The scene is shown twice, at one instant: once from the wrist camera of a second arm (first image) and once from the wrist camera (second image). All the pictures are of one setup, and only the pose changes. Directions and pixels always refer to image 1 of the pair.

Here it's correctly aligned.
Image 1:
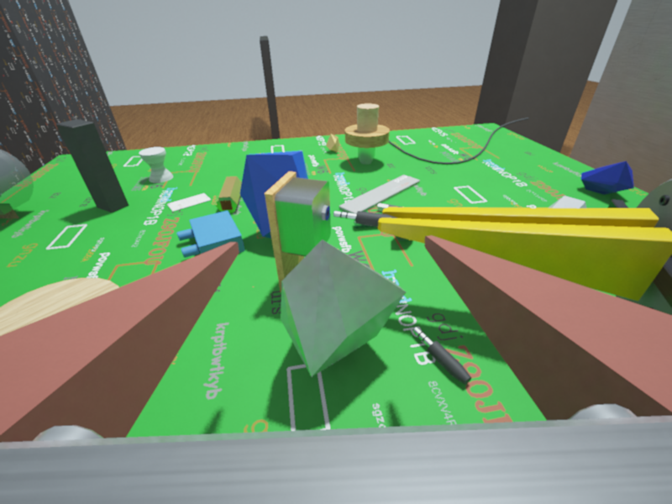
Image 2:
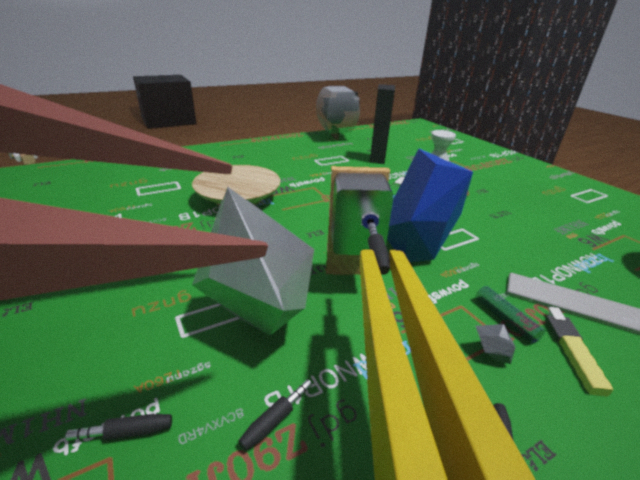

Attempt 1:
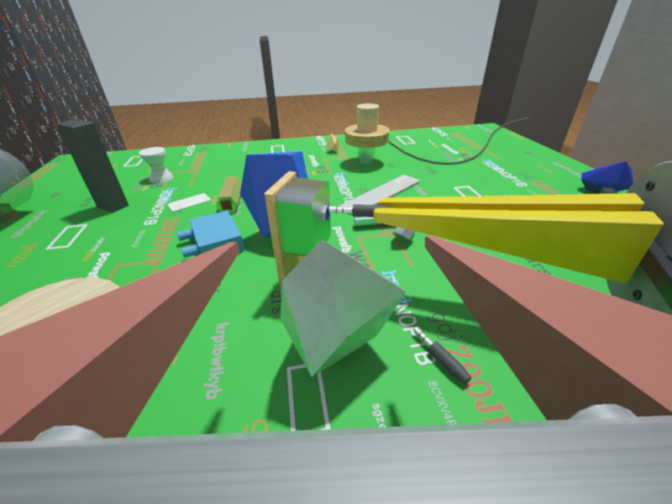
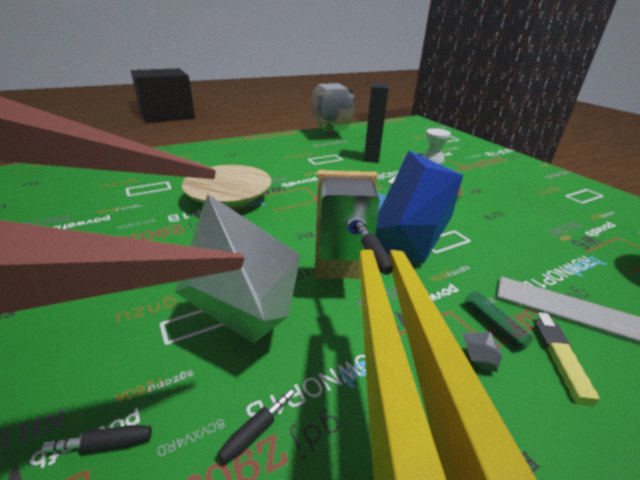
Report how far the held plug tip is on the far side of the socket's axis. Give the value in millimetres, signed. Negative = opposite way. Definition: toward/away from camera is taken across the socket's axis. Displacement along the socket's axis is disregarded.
-0.2
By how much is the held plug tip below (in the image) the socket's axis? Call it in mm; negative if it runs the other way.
-2.2
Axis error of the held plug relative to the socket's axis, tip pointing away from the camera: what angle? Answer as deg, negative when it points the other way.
-11
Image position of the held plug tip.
(328, 209)
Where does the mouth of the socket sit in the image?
(327, 213)
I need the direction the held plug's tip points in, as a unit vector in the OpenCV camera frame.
[-1.00, -0.05, 0.07]

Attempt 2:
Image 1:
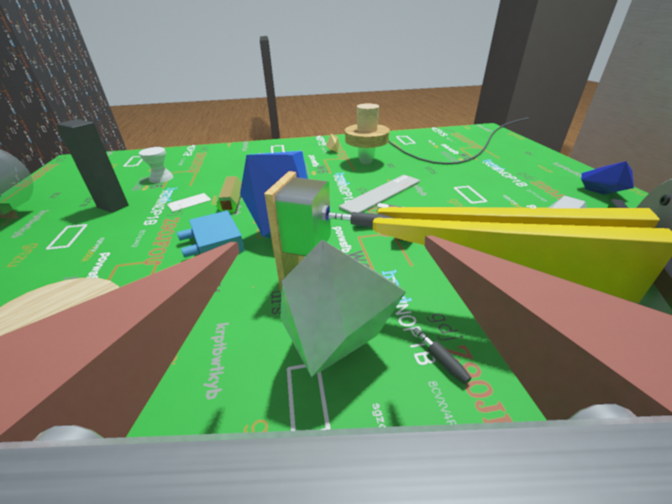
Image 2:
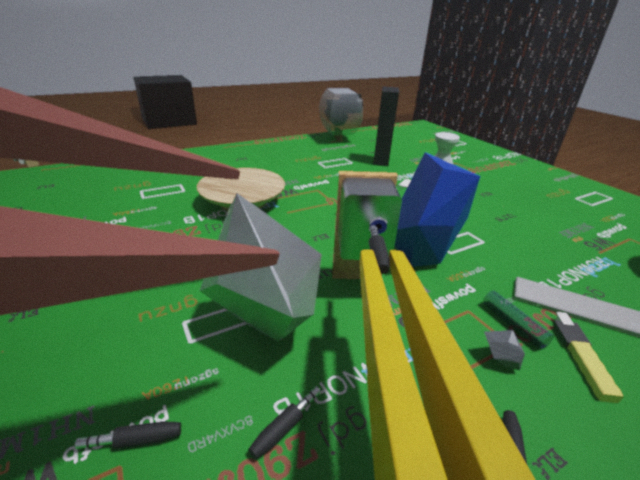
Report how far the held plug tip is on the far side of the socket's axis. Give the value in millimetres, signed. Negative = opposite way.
-2.8
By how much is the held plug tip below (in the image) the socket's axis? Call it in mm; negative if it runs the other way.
1.3
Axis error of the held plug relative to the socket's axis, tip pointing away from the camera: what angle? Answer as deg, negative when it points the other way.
3
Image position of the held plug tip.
(329, 215)
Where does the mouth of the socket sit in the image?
(327, 213)
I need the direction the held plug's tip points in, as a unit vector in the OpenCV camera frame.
[-0.94, -0.13, 0.31]
